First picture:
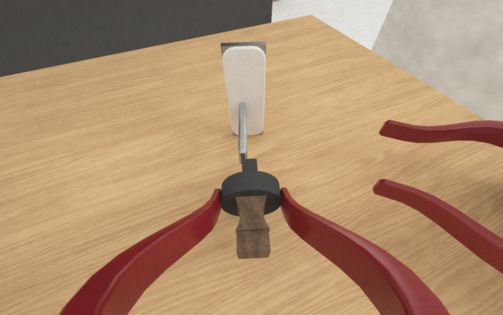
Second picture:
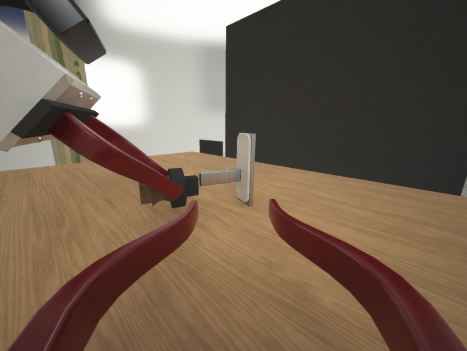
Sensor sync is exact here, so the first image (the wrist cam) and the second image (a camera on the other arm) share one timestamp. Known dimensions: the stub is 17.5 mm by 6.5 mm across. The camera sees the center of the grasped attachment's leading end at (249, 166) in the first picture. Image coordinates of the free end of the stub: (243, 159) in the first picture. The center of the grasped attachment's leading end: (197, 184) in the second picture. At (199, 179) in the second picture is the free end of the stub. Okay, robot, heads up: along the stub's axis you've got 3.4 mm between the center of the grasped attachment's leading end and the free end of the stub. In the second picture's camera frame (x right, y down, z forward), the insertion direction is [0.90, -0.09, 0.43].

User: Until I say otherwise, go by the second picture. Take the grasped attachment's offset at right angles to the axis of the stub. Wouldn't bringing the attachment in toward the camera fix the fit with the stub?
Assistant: No
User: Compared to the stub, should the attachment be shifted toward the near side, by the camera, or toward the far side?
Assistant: Toward the far side, 2.6 mm.
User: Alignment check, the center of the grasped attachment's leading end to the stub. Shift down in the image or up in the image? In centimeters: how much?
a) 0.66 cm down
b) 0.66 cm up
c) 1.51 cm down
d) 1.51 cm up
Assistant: b
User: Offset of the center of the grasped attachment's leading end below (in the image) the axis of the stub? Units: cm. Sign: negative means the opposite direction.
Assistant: 0.66
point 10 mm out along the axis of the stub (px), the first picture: (243, 170)
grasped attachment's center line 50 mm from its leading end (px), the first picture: (252, 236)
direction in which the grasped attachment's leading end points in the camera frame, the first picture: [-0.05, -0.80, 0.60]
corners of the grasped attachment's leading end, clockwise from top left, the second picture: (195, 174), (198, 177), (198, 195), (196, 192)
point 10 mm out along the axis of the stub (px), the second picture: (190, 180)
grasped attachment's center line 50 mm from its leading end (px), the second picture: (150, 191)
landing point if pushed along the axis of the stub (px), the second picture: (200, 184)
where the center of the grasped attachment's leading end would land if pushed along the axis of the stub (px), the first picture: (249, 163)
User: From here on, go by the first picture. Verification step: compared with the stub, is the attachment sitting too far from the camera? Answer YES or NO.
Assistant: YES
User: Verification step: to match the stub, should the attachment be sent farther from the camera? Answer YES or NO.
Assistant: NO
